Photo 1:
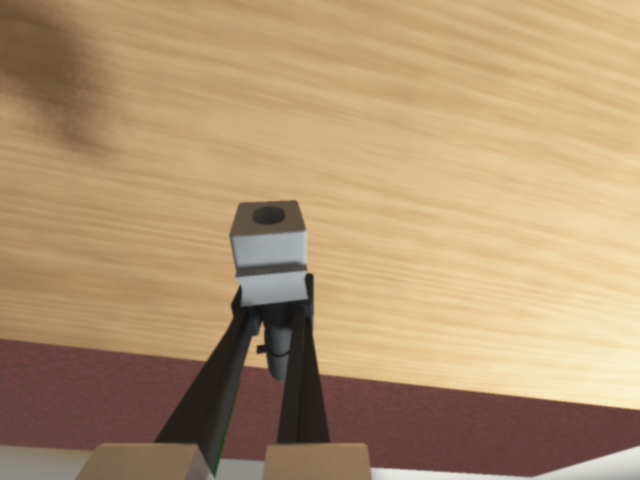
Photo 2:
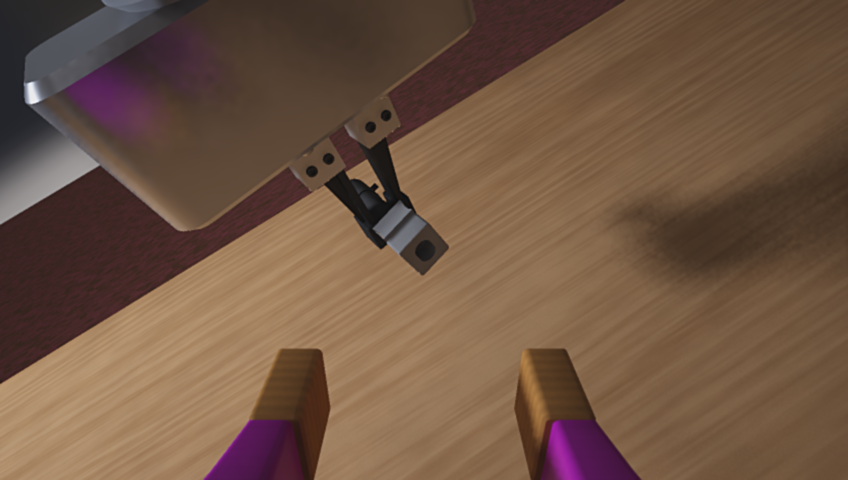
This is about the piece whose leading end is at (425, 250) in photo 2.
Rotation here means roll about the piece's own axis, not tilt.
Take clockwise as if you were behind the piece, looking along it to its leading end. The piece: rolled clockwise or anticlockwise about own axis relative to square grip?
Clockwise
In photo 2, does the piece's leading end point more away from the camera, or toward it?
Toward
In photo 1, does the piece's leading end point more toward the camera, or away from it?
Toward
